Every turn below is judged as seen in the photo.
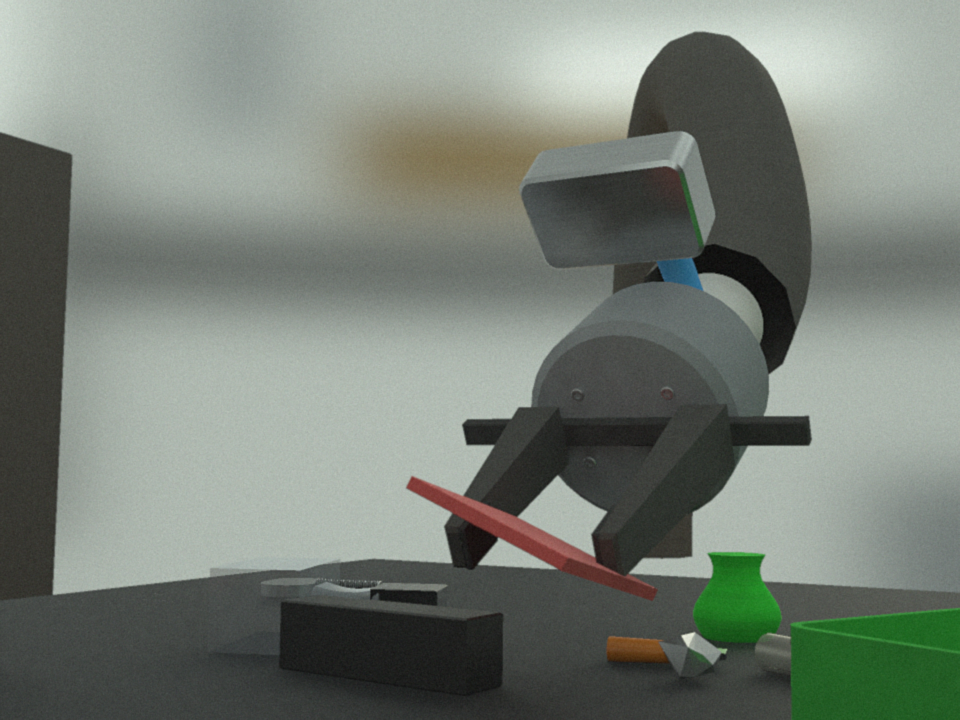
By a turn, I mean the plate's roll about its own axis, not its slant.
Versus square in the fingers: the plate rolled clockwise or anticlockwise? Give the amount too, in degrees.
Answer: Clockwise, 22.4°
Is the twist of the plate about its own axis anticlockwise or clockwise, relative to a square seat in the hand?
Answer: Clockwise
